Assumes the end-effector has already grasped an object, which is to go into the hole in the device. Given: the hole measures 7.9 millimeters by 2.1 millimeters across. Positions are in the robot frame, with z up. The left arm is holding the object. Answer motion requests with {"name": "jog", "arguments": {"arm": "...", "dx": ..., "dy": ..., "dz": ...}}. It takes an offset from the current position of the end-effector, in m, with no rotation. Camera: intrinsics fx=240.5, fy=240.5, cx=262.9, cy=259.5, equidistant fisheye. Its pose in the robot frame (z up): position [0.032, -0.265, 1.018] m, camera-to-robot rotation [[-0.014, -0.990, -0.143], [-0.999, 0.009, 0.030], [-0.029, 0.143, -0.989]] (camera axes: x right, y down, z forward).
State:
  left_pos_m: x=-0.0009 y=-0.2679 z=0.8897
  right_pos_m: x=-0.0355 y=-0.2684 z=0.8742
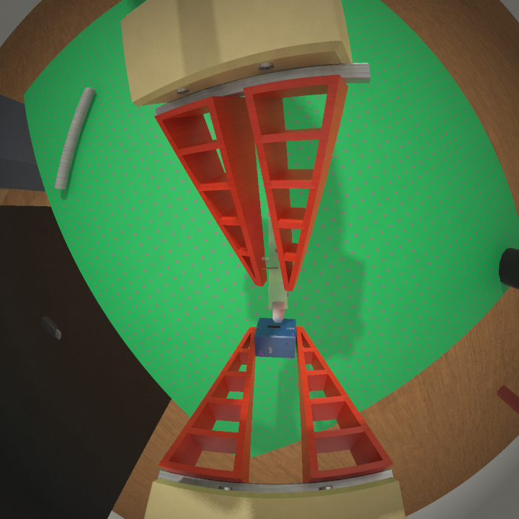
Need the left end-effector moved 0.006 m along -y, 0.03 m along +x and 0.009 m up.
{"name": "jog", "arguments": {"arm": "left", "dx": 0.0300, "dy": -0.0060, "dz": 0.0090}}
